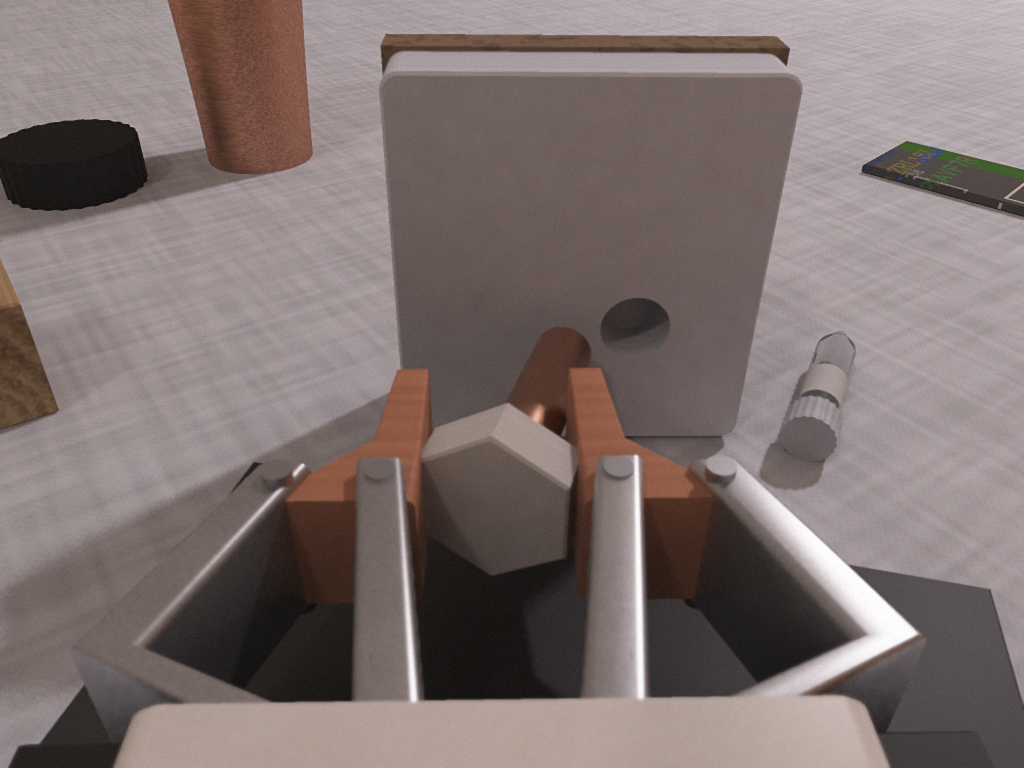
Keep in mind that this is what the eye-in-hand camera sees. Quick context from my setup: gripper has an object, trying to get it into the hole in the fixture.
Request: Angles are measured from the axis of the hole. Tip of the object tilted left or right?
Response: Right

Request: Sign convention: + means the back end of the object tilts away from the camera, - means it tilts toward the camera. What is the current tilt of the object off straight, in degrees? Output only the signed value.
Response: -7

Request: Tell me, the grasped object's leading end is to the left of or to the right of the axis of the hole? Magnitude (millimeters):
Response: left, 16 mm

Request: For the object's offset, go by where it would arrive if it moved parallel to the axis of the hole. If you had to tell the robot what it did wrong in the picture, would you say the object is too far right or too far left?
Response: I'd say it's too far left.

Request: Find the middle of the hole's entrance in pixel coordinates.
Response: (635,328)

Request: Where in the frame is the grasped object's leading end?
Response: (563,352)

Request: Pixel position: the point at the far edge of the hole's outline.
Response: (639,357)

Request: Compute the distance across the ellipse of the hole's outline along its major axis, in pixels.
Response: 71 px

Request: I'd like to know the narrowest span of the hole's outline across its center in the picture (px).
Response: 59 px

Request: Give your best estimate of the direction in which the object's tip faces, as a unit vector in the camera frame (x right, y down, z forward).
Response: [0.27, -0.50, 0.82]

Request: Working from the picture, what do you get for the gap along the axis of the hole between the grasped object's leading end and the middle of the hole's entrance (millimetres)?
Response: 9 mm

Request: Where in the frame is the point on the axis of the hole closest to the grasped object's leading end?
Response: (640,349)

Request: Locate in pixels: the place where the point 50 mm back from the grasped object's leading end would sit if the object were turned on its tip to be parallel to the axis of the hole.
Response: (584,519)

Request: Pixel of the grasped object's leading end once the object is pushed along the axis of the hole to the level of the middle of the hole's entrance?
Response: (561,330)
